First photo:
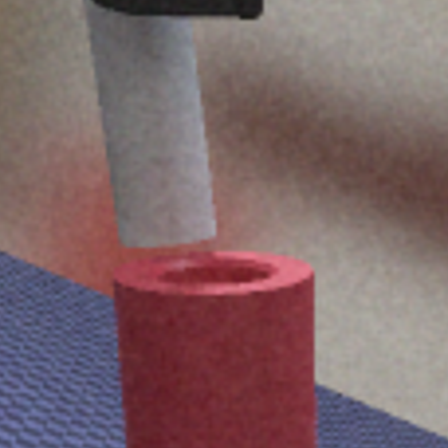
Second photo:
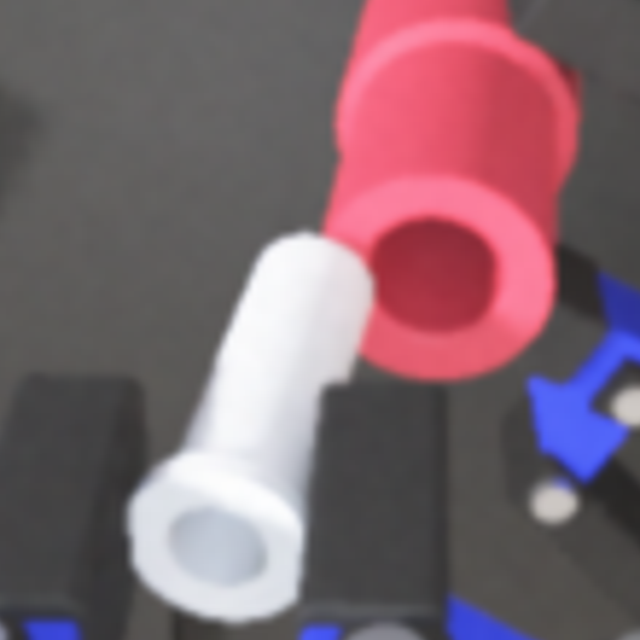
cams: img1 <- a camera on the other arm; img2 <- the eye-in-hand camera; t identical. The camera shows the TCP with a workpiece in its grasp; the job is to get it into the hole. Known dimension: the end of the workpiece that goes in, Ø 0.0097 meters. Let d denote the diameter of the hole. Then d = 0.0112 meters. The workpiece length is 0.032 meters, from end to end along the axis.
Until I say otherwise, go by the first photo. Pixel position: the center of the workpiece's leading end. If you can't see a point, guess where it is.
(168, 238)
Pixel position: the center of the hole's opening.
(213, 271)
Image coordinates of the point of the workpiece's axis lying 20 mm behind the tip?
(139, 22)
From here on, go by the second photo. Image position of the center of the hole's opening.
(434, 280)
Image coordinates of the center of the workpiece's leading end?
(314, 287)
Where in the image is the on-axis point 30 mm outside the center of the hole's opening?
(399, 502)
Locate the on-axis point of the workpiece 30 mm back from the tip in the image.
(225, 525)
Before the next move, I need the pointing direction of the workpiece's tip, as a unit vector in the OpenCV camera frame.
[0.17, -0.60, 0.79]
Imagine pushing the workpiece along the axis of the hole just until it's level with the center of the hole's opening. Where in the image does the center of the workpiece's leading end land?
(317, 278)
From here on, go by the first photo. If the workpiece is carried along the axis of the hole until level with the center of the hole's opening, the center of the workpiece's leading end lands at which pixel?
(169, 254)
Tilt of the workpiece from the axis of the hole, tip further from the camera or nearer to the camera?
Nearer
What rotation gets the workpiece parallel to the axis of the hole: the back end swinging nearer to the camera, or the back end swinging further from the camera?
Nearer
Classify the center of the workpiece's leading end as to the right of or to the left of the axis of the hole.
Left
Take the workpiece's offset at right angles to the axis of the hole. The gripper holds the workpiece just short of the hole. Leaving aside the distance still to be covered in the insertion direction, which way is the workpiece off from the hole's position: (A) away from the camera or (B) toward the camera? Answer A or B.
A
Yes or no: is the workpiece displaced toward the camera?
No
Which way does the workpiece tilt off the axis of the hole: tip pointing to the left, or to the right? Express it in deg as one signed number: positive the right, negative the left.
4
